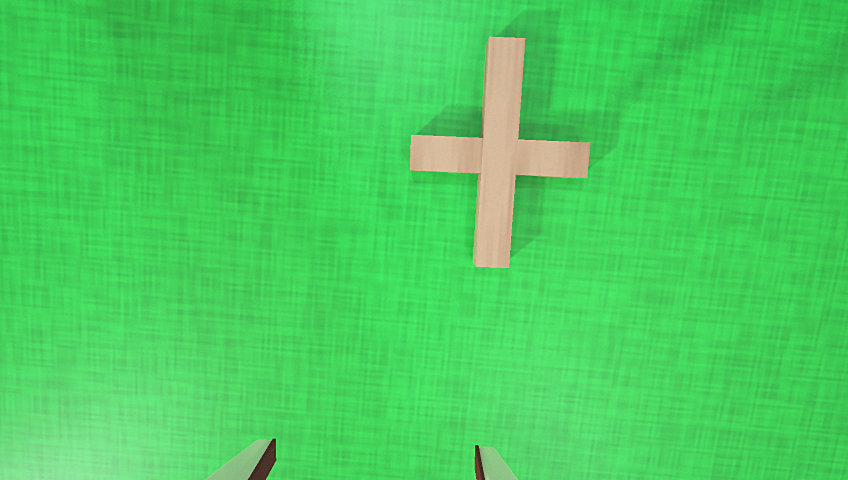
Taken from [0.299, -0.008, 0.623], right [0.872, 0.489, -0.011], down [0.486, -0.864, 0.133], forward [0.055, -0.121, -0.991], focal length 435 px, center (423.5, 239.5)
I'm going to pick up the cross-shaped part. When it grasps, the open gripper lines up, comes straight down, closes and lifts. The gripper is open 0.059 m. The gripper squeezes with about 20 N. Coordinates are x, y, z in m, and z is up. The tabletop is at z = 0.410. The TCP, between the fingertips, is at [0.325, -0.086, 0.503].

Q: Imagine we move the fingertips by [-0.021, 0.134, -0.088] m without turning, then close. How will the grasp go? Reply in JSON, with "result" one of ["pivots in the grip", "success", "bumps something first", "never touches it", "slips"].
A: {"result": "success"}
